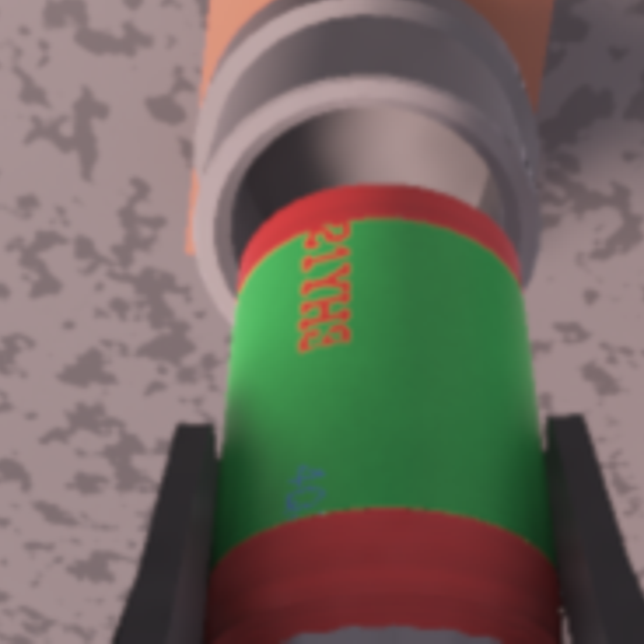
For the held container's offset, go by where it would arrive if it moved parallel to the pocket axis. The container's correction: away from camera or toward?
Away from the camera.
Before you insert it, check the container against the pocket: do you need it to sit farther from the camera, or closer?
Farther
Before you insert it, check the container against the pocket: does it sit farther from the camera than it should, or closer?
Closer
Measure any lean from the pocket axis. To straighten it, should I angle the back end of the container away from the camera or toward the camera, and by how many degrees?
Toward the camera, 17 degrees
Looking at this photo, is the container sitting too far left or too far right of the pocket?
It's sitting too far right.
